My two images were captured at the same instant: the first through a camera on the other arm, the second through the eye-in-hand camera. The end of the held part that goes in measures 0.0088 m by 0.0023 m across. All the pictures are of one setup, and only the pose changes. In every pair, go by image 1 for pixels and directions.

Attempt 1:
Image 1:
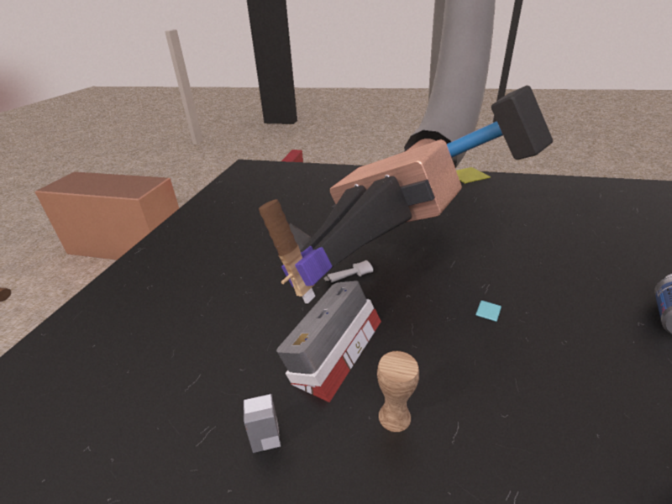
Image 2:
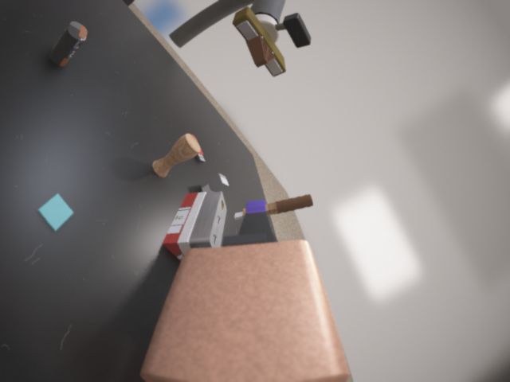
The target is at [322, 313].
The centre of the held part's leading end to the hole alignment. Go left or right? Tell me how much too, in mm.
3.0 mm right
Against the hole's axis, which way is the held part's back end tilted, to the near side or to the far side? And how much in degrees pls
3.8° to the near side
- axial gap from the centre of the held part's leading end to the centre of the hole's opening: 15.3 mm

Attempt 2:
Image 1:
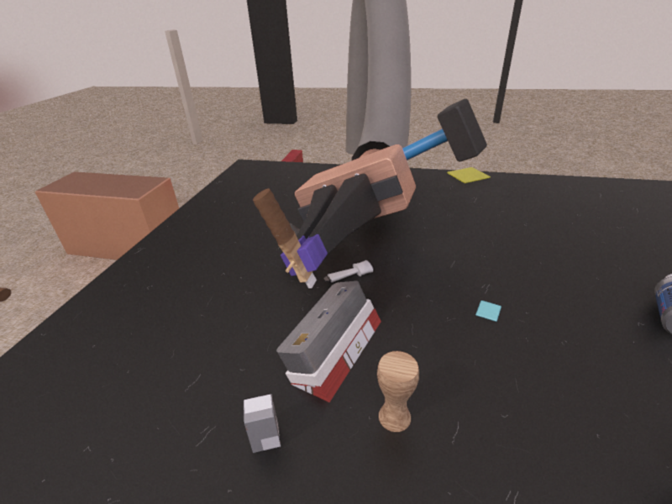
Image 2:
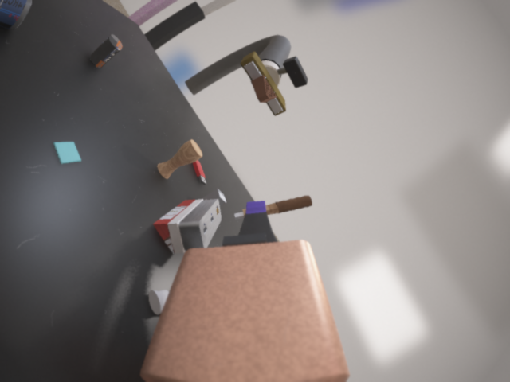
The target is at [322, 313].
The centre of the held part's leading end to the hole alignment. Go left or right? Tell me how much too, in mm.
3.5 mm left
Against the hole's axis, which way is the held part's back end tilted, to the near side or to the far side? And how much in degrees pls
8.3° to the near side
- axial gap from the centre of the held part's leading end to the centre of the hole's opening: 23.4 mm

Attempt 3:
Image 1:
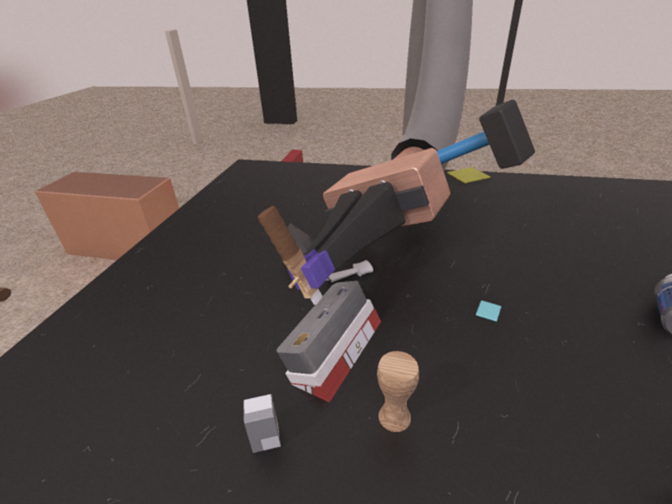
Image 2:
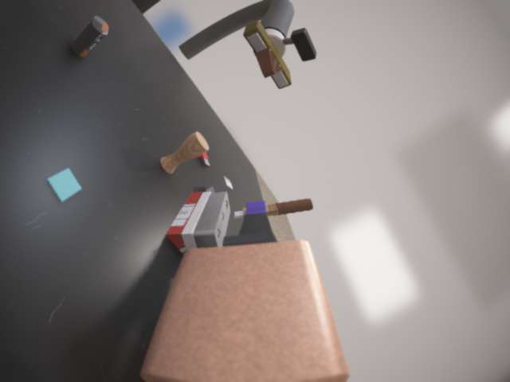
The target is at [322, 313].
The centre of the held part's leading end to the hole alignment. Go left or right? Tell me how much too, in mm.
1.8 mm left
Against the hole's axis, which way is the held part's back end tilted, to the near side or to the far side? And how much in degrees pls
3.2° to the near side
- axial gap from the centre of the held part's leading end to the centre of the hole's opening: 11.2 mm

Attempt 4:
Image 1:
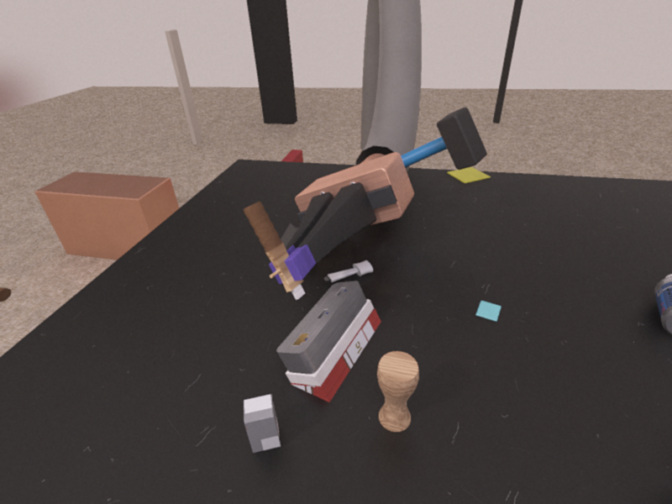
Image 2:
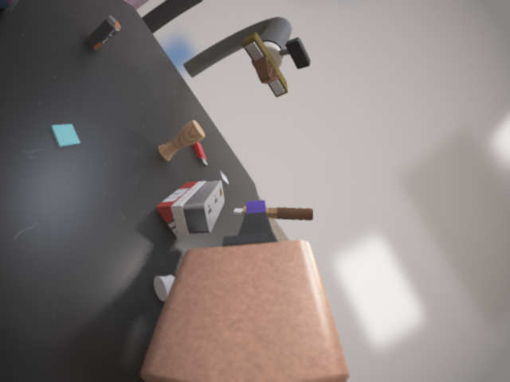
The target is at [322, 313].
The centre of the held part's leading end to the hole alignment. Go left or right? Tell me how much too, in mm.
8.2 mm right
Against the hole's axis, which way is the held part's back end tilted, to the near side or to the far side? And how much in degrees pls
8.8° to the far side
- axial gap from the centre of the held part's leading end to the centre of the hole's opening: 16.1 mm

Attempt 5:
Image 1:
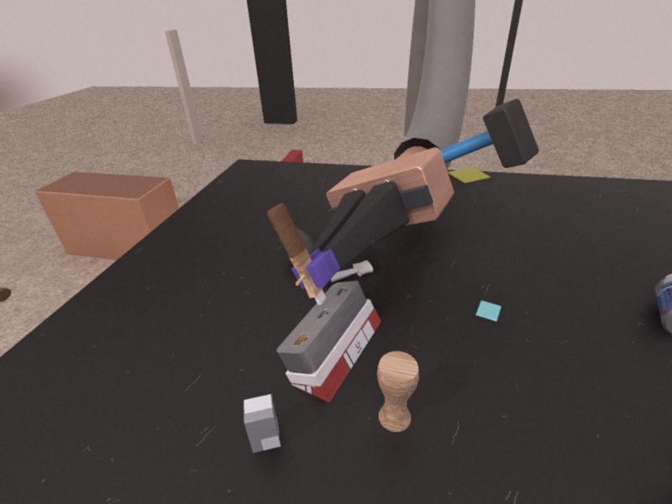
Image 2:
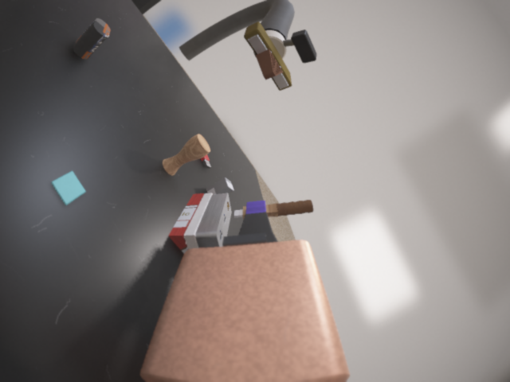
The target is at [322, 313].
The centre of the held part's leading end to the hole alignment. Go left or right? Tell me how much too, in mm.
4.0 mm left
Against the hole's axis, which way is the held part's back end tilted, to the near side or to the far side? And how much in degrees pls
0.0°
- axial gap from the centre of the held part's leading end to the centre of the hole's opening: 10.3 mm
